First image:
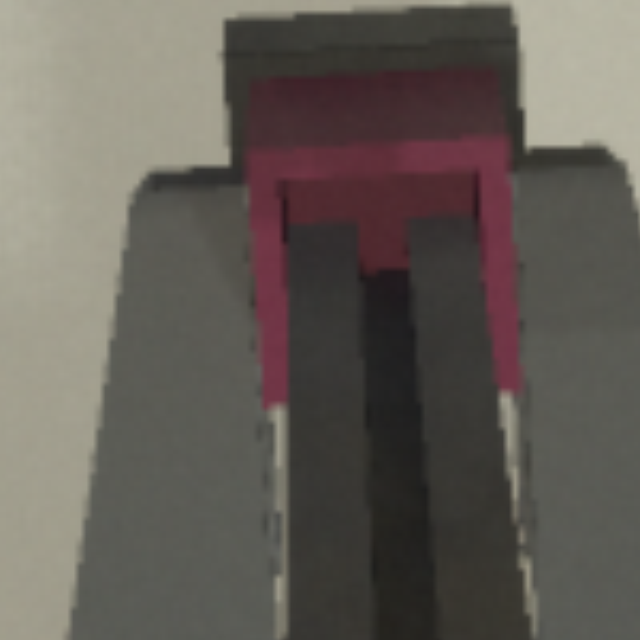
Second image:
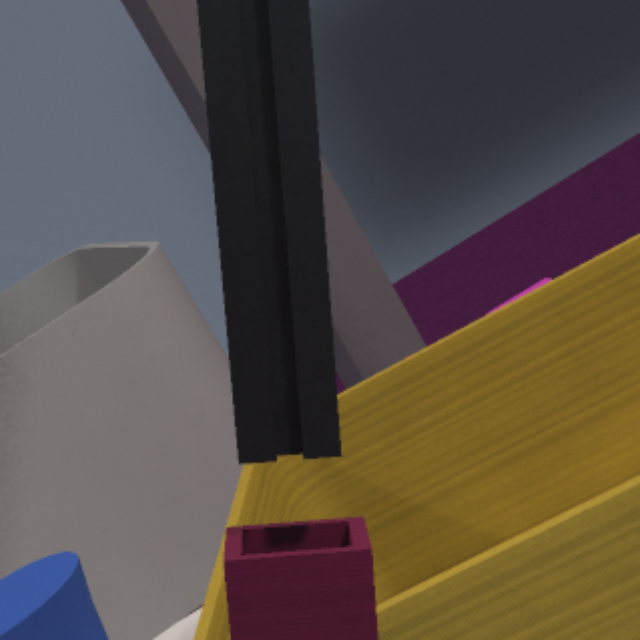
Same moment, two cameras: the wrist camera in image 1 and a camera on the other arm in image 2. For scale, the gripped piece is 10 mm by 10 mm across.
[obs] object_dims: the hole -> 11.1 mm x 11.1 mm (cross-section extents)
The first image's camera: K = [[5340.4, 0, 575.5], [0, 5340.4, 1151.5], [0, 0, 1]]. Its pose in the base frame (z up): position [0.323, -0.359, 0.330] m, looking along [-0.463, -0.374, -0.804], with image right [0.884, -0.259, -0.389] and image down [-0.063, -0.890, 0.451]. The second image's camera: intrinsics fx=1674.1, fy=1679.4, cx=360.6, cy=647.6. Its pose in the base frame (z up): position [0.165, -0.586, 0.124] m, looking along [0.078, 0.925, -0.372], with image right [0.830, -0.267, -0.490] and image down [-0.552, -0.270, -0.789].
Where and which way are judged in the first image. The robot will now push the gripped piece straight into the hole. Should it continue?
Yes. It's lined up and straight, so guide it straight in.
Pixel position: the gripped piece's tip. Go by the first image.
(387, 310)
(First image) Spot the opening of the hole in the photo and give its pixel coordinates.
(384, 273)
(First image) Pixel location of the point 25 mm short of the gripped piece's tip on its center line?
(394, 425)
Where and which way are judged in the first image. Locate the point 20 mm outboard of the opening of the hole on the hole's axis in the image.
(390, 358)
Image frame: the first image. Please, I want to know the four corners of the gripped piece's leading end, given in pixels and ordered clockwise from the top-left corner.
(288, 224), (474, 213), (484, 395), (301, 405)
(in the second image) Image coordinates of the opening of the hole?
(296, 537)
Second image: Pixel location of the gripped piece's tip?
(289, 451)
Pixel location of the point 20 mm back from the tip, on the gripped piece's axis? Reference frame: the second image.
(272, 245)
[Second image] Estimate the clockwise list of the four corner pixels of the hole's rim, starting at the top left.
(242, 529), (348, 521), (353, 546), (241, 555)
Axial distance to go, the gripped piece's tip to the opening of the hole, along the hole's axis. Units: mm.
8.9 mm
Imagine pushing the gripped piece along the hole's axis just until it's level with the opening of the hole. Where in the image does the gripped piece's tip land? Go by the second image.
(296, 537)
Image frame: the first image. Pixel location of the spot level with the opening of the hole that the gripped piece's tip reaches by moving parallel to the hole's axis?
(384, 273)
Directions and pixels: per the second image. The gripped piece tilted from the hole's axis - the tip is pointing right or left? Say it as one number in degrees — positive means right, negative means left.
0
